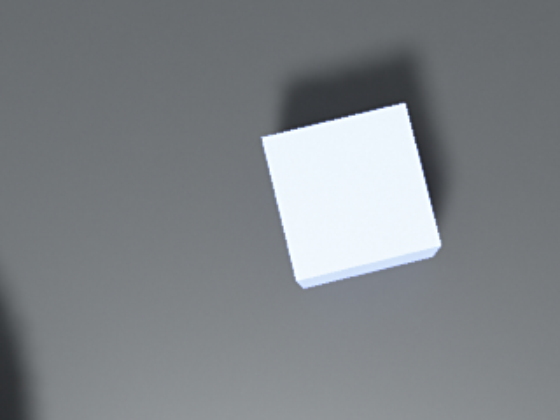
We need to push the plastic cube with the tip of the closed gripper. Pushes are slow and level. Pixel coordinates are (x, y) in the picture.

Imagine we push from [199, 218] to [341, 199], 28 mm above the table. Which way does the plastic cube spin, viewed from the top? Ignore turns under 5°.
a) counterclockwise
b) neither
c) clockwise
b

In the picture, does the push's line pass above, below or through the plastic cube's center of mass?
Through it

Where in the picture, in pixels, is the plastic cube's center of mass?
[351, 200]
